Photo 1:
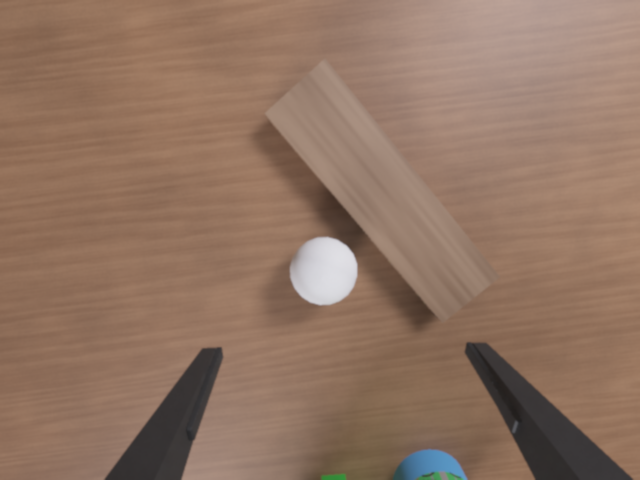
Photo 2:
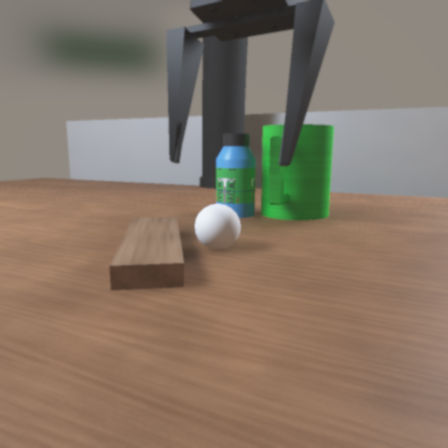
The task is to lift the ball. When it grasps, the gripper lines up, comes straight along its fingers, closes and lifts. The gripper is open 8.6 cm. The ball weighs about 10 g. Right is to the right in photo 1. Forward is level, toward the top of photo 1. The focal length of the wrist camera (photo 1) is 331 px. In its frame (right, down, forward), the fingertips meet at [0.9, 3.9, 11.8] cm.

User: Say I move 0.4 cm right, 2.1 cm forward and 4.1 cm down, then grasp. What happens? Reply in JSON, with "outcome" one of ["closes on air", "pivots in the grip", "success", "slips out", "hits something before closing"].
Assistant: {"outcome": "success"}

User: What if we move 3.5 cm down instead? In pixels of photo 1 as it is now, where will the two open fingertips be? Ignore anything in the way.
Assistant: [243, 315] and [431, 312]

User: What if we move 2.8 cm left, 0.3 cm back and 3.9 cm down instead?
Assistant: [185, 319] and [368, 316]

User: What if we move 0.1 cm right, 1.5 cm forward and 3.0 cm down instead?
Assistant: [242, 285] and [437, 282]

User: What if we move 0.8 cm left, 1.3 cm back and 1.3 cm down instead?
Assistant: [212, 366] and [427, 361]
